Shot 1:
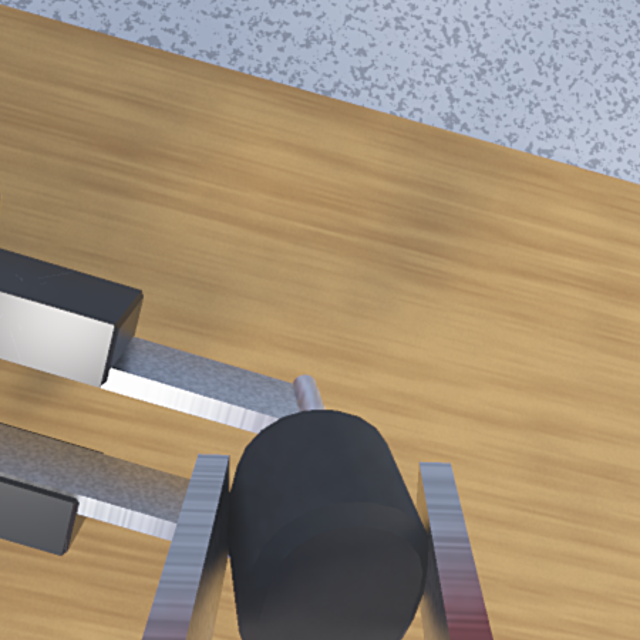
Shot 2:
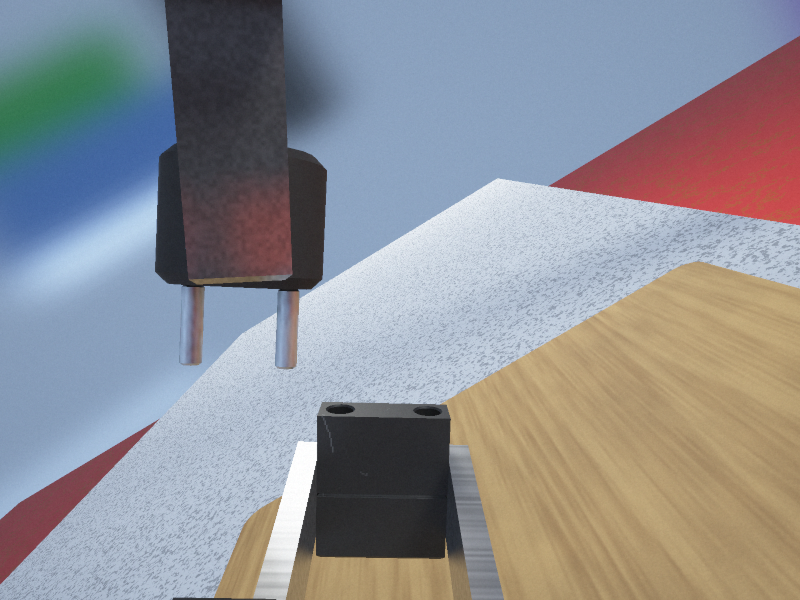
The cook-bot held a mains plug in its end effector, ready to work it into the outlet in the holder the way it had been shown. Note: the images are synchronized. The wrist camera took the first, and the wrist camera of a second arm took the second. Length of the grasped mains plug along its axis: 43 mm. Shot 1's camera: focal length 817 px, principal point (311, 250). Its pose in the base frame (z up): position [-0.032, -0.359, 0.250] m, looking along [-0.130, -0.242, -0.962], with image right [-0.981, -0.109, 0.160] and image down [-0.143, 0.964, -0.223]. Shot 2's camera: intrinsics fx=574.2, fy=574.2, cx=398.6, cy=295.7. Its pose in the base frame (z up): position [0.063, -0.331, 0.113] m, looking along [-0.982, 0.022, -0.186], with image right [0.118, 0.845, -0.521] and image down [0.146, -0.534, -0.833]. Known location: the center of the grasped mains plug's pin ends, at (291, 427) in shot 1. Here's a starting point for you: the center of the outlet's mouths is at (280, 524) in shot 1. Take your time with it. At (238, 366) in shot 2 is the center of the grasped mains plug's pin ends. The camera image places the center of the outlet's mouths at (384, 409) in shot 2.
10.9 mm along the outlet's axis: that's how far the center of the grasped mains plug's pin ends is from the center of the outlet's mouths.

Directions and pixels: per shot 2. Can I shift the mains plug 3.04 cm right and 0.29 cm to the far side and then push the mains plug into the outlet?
Not yet. Tilt the mains plug's back end 7° to the near side, pivoting on its tip. Then make that move, and push it straight in.
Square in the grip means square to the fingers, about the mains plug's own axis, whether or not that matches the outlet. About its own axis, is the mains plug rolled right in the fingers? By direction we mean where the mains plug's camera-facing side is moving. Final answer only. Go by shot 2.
No
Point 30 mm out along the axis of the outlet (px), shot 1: (287, 636)
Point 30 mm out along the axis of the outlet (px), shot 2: (387, 272)
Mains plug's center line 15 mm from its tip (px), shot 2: (241, 292)
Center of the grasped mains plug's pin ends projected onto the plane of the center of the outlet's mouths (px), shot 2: (238, 417)
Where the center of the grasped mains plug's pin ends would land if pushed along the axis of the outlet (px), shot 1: (288, 397)
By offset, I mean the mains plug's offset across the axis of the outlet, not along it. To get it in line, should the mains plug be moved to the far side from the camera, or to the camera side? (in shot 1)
To the far side from the camera, 30.3 mm.
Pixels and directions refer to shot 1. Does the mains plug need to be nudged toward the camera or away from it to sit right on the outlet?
Away from it
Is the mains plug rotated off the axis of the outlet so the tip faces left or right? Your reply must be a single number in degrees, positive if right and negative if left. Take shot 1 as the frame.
-6
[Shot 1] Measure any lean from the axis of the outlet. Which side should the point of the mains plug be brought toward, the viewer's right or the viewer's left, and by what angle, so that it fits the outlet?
The viewer's right, 6°
